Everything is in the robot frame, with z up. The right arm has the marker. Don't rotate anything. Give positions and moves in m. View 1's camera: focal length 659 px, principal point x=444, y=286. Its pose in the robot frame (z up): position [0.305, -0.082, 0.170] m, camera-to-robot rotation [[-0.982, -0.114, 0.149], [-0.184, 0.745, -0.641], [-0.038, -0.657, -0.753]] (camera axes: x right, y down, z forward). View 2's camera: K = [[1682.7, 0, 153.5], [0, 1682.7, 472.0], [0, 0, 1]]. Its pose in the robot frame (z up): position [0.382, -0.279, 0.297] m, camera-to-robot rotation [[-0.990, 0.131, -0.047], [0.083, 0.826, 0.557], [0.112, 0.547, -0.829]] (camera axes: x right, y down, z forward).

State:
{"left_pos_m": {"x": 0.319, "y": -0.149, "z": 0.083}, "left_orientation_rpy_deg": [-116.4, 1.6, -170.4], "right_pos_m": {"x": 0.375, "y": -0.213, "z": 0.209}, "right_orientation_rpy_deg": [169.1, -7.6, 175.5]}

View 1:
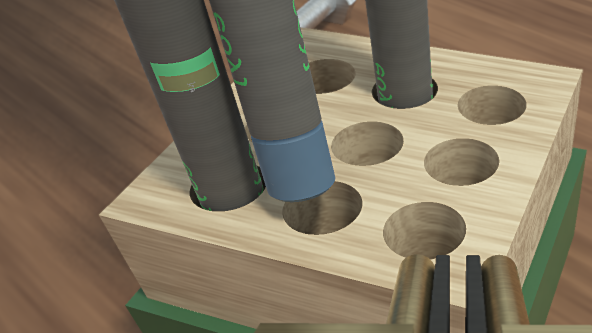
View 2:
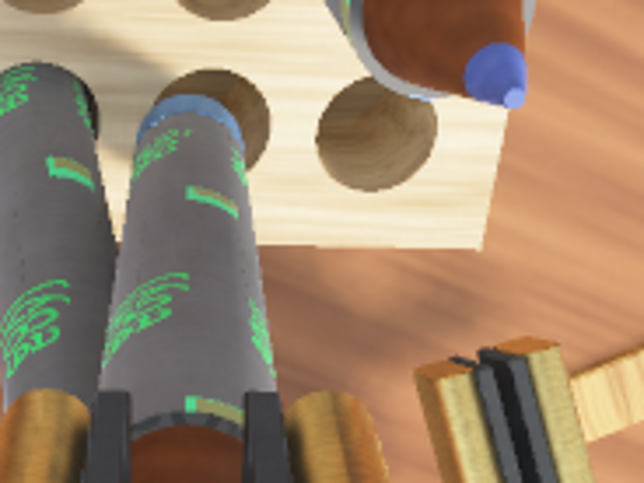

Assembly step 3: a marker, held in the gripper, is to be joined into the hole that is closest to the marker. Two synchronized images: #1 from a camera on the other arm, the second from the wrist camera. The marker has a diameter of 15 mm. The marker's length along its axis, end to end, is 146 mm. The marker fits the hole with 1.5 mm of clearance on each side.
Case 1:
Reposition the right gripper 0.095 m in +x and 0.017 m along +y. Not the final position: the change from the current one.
{"x": 0.095, "y": 0.017, "z": 0.000}
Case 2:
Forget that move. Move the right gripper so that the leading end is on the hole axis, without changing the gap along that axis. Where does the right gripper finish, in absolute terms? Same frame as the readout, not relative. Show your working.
Now at {"x": 0.375, "y": -0.213, "z": 0.209}
Move by {"x": -0.004, "y": 0.000, "z": 0.000}
x: 0.375 - 0.004 = 0.371
y: -0.213 + 0.000 = -0.213
z: 0.209 + 0.000 = 0.209
=> {"x": 0.371, "y": -0.213, "z": 0.209}
